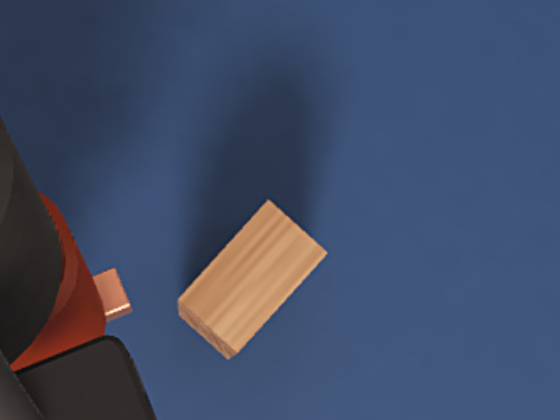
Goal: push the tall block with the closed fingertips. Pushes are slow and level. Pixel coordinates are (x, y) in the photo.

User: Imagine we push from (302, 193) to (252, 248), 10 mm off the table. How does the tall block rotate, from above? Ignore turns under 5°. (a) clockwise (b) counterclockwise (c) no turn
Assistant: b
